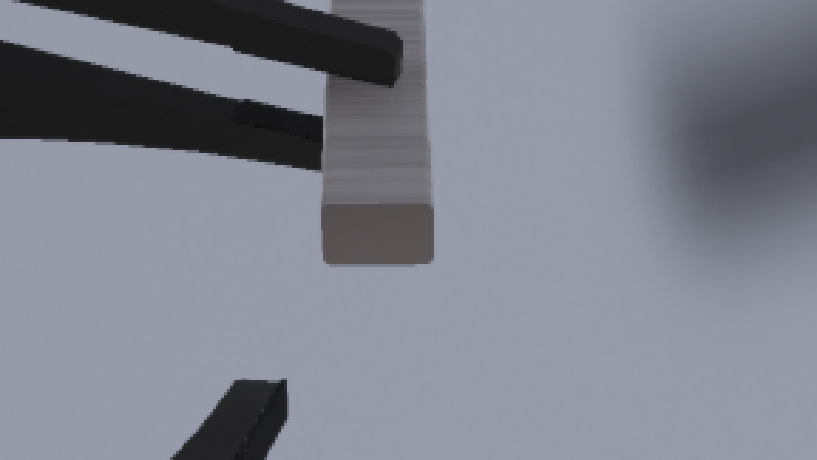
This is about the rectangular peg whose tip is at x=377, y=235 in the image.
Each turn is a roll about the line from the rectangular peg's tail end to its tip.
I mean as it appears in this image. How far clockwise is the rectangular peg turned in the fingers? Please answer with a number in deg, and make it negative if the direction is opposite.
-6
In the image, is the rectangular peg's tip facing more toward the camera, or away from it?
Toward
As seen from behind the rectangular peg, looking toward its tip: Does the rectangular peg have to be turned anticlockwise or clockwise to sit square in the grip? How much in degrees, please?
Anticlockwise, 6°
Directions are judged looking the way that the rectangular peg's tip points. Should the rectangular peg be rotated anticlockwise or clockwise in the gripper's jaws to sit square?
Anticlockwise
